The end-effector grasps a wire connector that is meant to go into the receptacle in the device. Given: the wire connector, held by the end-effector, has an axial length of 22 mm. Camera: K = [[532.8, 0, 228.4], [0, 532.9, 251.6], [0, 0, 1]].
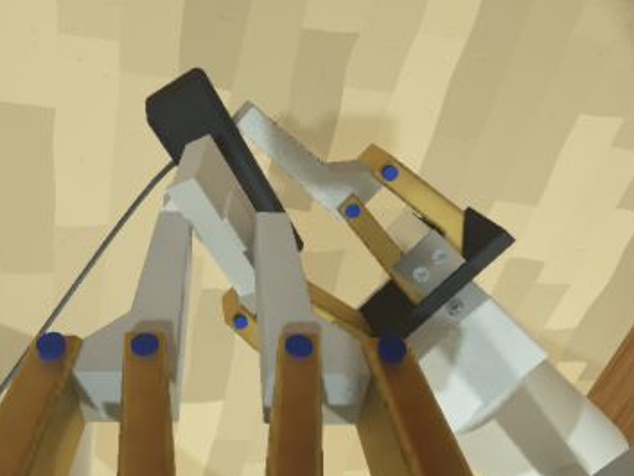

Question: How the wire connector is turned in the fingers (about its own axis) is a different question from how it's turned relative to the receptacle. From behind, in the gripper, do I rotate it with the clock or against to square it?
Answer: with

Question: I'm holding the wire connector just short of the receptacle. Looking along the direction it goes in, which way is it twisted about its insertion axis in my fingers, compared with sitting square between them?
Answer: Counterclockwise

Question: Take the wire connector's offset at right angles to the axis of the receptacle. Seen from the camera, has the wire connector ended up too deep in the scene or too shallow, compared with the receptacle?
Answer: Too shallow

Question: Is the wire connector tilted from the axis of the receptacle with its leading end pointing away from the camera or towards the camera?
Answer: towards

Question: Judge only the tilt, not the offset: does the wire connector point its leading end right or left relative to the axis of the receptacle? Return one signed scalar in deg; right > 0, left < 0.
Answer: 17.9

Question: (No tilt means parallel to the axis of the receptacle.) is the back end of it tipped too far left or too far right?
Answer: left
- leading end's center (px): (229, 190)
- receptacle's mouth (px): (228, 187)
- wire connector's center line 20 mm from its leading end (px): (219, 237)
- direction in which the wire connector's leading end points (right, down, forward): [0.12, -0.63, 0.77]
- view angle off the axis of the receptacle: 25.7°
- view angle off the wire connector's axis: 33.5°
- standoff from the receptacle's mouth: 10.8 mm
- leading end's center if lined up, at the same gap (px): (235, 204)
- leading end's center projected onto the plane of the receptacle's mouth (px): (223, 174)
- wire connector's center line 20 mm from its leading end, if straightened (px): (244, 226)
